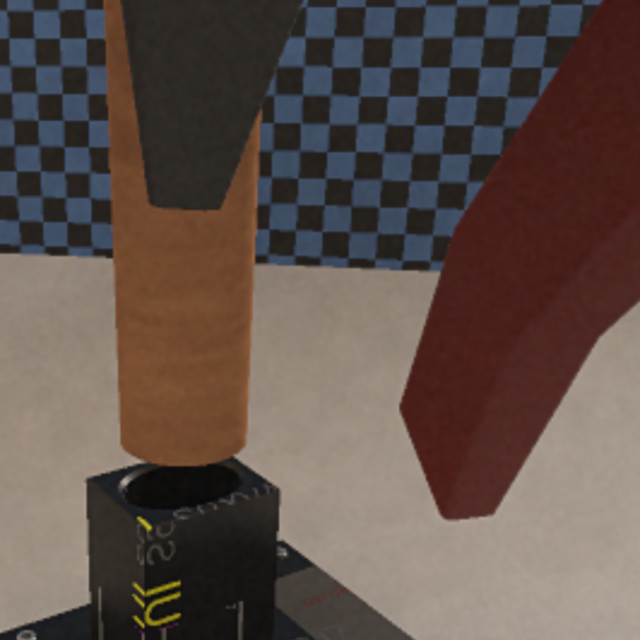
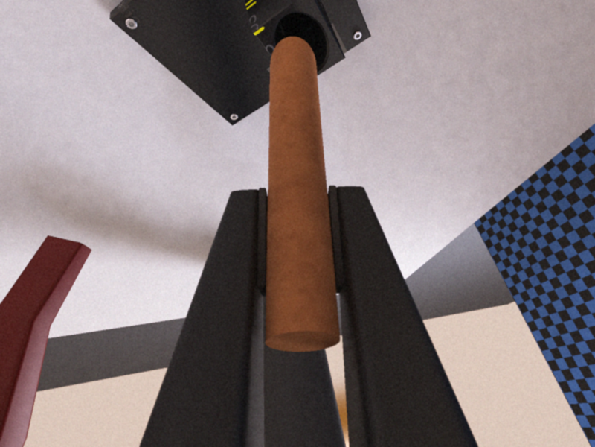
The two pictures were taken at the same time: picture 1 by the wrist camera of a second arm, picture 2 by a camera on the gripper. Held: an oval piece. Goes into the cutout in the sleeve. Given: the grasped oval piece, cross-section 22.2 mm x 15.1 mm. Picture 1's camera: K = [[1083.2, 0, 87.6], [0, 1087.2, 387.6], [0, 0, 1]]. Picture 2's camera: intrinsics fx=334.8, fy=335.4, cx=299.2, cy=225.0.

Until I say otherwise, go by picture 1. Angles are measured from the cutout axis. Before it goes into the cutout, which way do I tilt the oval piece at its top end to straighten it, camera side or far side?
Far side
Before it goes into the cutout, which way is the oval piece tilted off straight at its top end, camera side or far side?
Camera side
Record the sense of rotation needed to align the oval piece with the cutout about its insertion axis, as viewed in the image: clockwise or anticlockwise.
anticlockwise
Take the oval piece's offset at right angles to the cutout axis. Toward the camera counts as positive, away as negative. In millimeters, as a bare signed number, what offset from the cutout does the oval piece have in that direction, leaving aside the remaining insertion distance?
5.4
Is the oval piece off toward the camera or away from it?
toward
